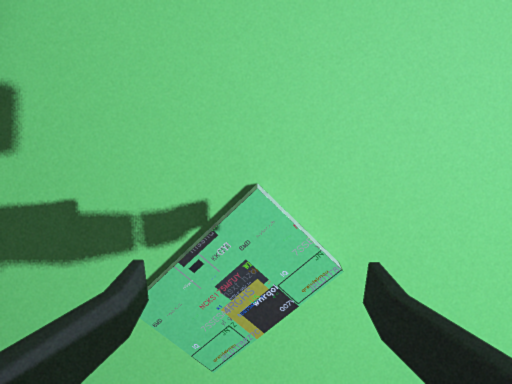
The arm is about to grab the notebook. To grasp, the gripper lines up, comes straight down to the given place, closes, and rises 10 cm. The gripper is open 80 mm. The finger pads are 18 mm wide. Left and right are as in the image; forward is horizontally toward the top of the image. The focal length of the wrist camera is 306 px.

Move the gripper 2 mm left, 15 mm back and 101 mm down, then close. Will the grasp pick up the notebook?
No.

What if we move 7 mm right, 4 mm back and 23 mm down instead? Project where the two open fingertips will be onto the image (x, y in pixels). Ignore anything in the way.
[181, 258] and [363, 260]

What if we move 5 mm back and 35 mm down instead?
[173, 246] and [339, 248]

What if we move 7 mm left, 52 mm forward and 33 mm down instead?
[142, 125] and [336, 126]

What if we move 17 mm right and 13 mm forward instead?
[190, 249] and [417, 252]

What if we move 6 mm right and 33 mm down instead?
[184, 238] and [355, 240]

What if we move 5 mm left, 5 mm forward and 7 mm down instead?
[138, 260] and [347, 262]

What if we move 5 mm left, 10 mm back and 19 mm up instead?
[113, 344] and [365, 347]
